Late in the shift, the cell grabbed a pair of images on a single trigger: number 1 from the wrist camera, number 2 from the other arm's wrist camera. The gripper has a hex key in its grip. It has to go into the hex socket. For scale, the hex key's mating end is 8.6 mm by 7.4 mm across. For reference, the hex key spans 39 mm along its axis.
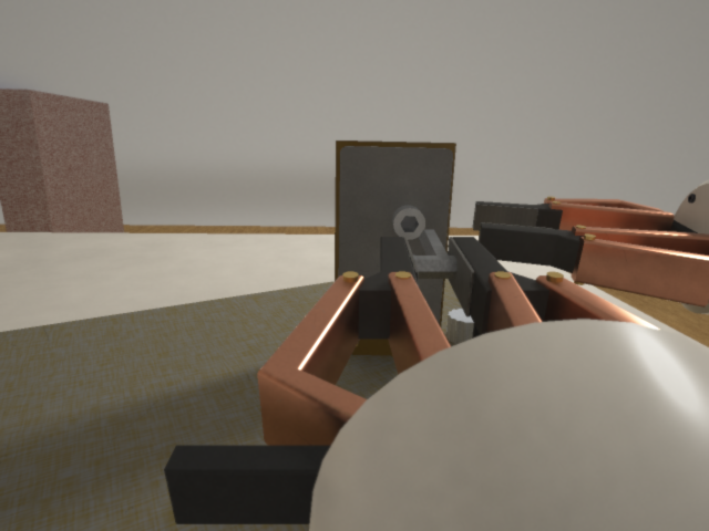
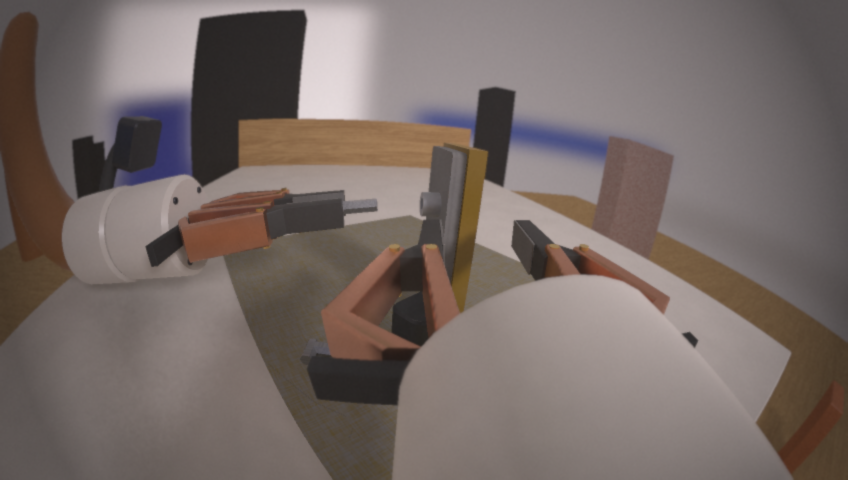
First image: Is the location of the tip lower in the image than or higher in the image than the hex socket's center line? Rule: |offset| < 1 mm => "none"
none
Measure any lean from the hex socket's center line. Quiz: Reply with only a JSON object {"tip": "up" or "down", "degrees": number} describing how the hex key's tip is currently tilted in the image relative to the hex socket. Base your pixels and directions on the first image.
{"tip": "up", "degrees": 6}
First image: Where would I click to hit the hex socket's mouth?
(409, 224)
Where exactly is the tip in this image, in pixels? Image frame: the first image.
(428, 237)
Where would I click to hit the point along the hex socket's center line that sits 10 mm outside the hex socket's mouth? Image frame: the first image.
(411, 227)
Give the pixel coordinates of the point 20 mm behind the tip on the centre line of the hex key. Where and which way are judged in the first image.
(435, 253)
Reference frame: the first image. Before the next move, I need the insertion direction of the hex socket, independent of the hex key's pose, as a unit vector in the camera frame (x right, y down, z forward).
[0.02, -0.27, 0.96]
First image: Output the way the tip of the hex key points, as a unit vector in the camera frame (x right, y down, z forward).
[0.00, -0.38, 0.93]
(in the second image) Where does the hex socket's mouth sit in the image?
(421, 204)
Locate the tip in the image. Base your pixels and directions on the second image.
(377, 204)
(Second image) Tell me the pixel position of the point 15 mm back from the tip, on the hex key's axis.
(353, 206)
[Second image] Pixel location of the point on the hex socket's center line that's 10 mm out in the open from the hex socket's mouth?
(406, 203)
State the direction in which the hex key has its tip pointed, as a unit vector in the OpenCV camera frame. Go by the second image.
[0.98, -0.09, 0.18]
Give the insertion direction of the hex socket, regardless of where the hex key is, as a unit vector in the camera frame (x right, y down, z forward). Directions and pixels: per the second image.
[0.98, 0.02, 0.20]
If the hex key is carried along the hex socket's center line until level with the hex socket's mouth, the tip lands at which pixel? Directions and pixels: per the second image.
(422, 206)
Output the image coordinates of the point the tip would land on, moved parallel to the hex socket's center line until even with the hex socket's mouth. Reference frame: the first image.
(419, 224)
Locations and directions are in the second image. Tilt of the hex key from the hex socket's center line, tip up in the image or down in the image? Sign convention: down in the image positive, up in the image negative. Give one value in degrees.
-6
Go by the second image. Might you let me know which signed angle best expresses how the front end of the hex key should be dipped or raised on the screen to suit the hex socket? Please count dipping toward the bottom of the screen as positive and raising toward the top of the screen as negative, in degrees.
+6°
